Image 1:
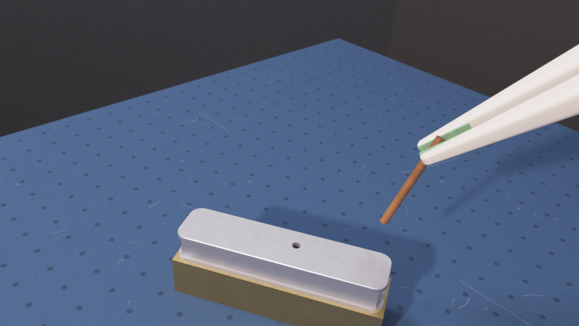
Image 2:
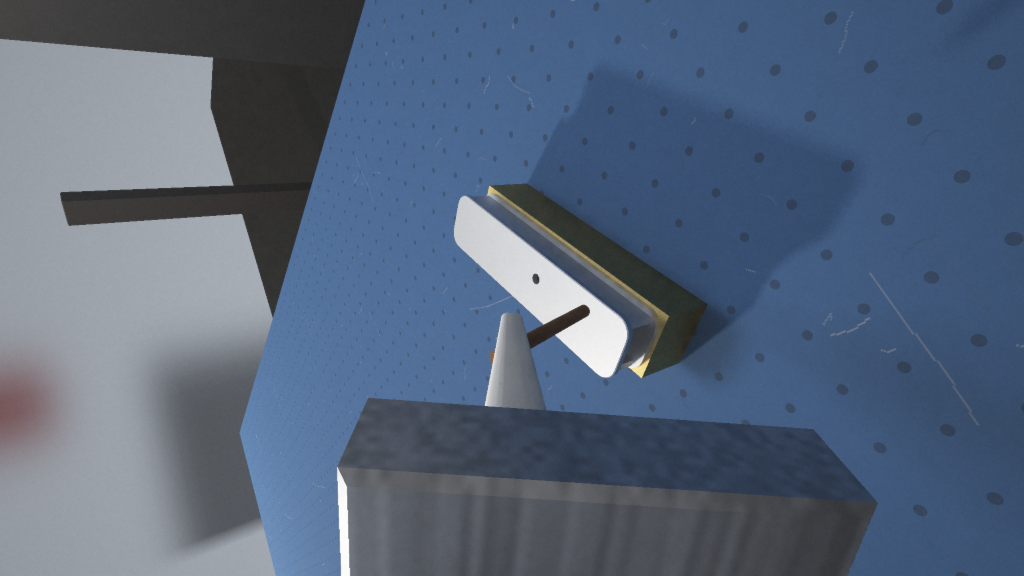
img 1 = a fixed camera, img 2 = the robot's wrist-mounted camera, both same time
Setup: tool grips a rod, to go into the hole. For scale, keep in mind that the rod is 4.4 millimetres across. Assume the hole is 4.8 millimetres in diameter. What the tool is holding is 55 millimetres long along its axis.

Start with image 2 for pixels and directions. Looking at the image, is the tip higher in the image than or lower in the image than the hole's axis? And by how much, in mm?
16 mm lower
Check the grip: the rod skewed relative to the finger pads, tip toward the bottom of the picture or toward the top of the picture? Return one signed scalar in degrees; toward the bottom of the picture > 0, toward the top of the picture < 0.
+5
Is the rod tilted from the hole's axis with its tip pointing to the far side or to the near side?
far side
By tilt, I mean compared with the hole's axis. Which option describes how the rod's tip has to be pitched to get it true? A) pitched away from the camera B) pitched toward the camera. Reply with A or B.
B
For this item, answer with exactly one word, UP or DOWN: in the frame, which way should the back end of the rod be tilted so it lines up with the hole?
UP
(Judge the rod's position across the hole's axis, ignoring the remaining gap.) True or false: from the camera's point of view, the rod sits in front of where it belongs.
True
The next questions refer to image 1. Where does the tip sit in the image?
(383, 221)
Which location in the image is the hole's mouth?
(296, 245)
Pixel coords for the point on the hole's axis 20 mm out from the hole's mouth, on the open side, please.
(298, 217)
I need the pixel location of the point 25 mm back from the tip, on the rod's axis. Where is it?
(407, 186)
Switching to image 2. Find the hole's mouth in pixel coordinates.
(535, 278)
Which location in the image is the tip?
(584, 310)
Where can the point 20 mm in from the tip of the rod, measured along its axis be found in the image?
(558, 324)
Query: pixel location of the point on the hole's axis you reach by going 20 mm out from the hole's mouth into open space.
(498, 286)
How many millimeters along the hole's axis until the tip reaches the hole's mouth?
17 mm
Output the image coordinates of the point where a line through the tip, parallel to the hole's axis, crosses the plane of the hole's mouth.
(618, 302)
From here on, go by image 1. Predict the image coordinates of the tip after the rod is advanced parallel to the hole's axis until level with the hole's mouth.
(378, 246)
